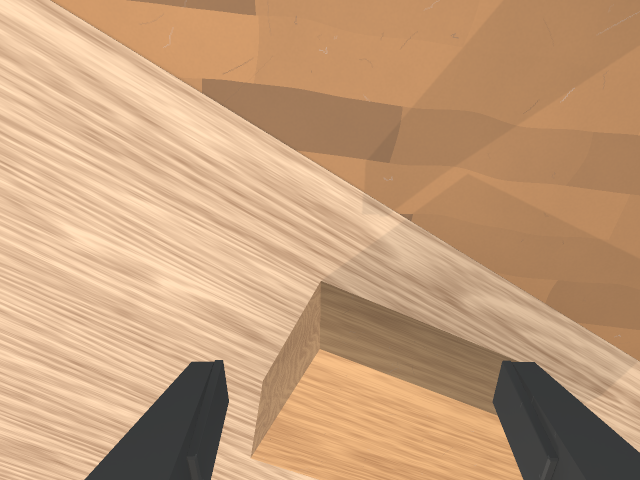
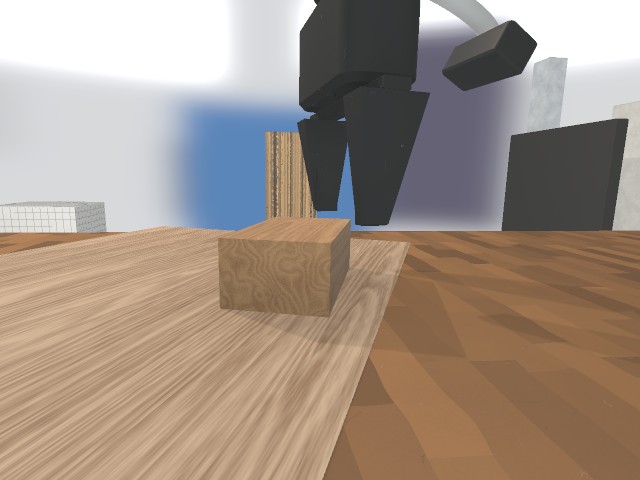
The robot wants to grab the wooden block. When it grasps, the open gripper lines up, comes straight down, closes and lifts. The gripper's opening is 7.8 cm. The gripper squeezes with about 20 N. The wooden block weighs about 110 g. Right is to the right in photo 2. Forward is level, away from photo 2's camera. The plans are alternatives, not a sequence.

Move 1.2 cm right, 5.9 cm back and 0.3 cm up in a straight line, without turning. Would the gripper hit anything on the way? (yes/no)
no

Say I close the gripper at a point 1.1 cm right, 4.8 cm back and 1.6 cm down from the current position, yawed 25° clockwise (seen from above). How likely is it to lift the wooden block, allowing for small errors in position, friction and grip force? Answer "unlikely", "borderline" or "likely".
unlikely

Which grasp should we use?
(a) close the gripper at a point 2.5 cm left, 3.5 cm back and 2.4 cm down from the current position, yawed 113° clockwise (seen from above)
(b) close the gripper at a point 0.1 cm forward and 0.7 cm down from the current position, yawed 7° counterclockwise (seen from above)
(a)

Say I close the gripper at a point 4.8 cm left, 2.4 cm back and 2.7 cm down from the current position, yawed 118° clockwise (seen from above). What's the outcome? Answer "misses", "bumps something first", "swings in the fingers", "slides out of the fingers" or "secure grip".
bumps something first

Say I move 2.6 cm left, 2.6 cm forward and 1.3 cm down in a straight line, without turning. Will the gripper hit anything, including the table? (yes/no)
yes

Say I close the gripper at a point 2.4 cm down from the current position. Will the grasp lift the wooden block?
No

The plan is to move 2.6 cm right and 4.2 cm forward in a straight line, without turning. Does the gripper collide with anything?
No

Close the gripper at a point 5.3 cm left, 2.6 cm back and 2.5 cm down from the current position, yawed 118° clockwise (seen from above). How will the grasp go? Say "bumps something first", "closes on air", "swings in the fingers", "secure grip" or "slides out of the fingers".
bumps something first

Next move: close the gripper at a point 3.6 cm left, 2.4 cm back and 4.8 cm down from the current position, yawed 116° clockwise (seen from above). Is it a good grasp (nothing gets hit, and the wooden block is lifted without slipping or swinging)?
No

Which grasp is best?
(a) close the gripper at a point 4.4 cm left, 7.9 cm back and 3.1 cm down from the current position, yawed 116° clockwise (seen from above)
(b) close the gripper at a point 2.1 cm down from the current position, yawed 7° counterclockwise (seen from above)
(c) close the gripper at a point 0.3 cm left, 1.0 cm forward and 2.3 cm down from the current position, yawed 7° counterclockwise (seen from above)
(a)

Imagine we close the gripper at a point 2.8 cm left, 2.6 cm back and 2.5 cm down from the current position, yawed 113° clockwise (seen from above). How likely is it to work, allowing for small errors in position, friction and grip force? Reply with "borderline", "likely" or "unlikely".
likely
